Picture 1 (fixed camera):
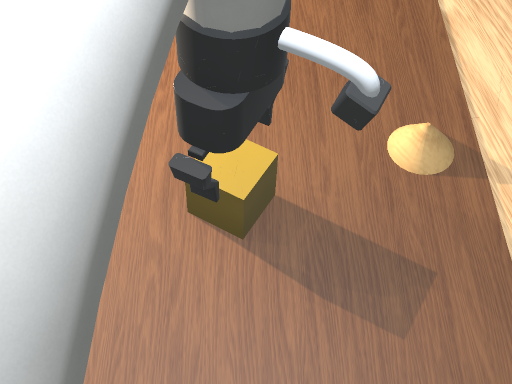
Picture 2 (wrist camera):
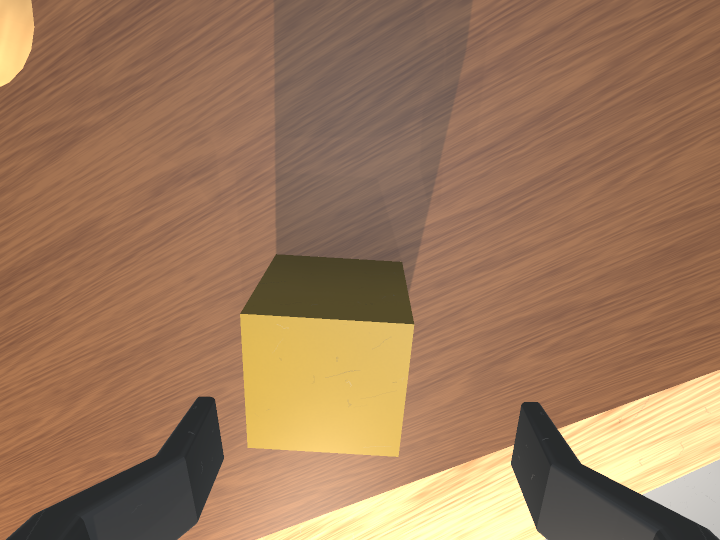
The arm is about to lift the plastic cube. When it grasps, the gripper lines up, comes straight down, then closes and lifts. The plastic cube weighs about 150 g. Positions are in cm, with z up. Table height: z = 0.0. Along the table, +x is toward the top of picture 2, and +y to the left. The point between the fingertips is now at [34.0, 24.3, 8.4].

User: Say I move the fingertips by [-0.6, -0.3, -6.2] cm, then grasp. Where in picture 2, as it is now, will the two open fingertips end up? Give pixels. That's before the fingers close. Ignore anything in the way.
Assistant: [277, 333] and [472, 335]

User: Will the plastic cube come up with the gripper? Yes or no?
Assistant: No

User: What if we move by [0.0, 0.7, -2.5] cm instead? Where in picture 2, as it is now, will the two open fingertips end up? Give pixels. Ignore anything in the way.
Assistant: [224, 373] and [469, 377]

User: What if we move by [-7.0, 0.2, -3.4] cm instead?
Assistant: [263, 505] and [459, 509]

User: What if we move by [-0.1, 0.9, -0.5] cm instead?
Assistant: [196, 420] and [478, 425]

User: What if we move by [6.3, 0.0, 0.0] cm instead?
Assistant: [183, 199] and [557, 202]

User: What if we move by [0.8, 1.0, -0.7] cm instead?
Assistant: [188, 388] and [475, 393]

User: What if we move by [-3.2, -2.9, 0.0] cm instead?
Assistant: [328, 516] and [598, 521]

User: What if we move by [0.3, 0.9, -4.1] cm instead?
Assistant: [231, 339] and [456, 342]

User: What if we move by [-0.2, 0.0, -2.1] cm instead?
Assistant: [242, 387] and [493, 391]
